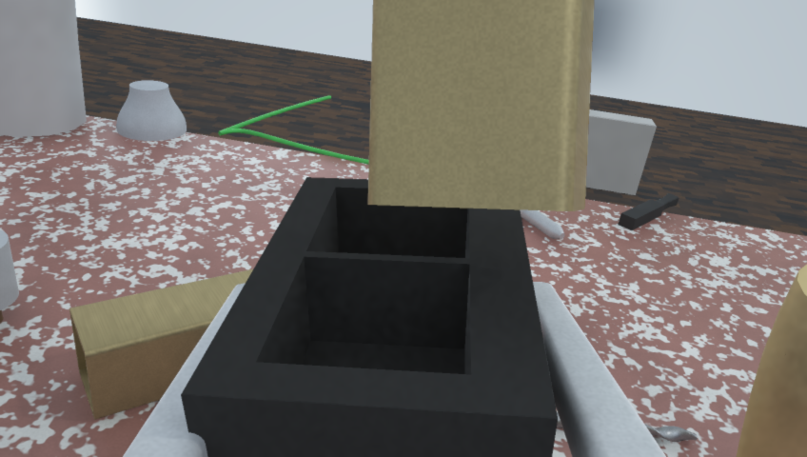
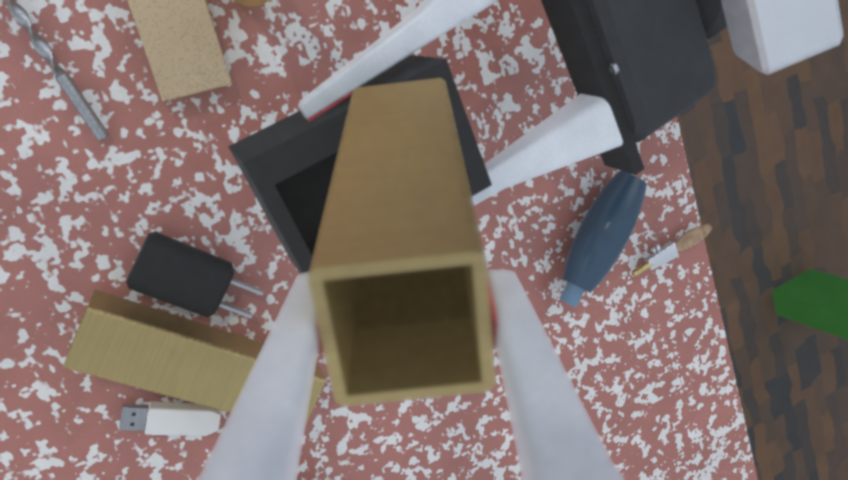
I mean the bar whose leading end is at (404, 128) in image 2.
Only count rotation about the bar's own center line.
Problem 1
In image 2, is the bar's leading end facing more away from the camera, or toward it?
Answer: Away
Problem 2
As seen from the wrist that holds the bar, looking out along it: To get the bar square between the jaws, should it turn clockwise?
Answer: Yes
